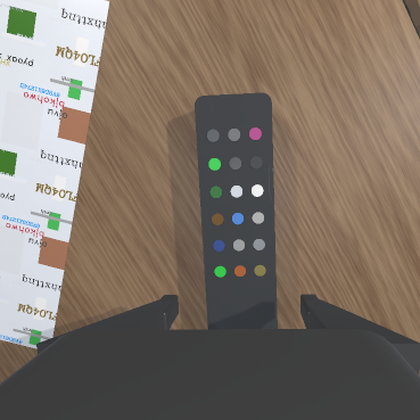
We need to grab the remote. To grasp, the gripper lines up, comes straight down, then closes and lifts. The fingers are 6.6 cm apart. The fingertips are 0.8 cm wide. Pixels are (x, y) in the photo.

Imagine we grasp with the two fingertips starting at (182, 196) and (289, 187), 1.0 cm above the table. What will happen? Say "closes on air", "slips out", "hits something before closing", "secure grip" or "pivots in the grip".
secure grip
